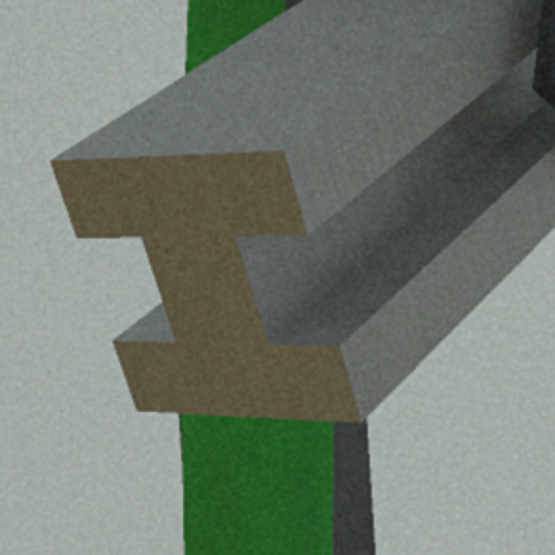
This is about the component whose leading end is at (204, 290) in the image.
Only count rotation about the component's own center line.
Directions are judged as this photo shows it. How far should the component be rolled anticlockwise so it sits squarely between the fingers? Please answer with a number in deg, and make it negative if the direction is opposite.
5.8
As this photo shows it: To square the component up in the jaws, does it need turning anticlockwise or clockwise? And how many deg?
Anticlockwise, 5.8°
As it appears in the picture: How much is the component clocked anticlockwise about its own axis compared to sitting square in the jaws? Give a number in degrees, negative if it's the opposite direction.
-5.8
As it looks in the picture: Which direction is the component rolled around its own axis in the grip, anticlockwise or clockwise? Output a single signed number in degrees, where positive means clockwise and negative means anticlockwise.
5.8
